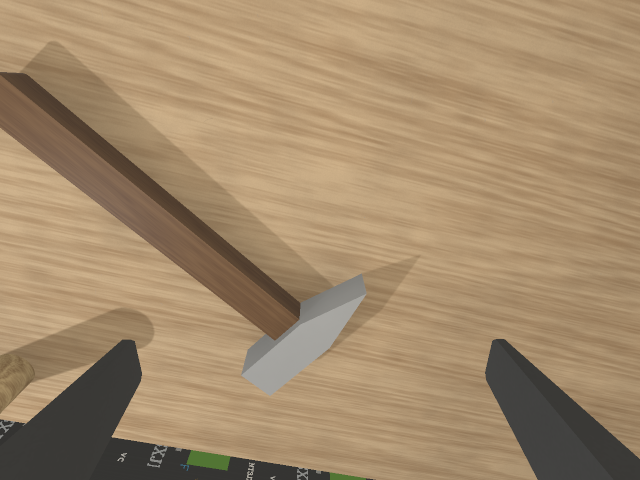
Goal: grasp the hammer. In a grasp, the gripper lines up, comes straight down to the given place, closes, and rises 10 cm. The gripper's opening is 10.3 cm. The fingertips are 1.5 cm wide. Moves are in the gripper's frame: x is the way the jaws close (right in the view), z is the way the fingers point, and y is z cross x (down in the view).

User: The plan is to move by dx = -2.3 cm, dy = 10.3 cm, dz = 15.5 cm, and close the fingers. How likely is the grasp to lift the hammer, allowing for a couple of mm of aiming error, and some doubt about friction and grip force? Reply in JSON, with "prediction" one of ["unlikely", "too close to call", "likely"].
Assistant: {"prediction": "too close to call"}

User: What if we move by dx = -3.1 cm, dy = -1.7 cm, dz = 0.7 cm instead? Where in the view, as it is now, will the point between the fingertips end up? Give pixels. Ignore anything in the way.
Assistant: [210, 294]

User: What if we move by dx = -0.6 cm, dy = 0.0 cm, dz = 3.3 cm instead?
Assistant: [299, 297]

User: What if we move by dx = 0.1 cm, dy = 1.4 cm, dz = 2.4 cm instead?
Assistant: [316, 342]

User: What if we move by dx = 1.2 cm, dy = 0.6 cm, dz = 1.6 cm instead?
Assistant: [348, 339]

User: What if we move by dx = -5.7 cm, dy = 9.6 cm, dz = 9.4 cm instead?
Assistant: [223, 378]

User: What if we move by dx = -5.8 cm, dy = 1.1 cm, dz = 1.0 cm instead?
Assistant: [139, 364]

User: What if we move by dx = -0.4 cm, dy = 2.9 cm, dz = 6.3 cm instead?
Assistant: [305, 315]

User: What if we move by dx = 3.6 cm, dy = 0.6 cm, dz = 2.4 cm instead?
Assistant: [415, 325]
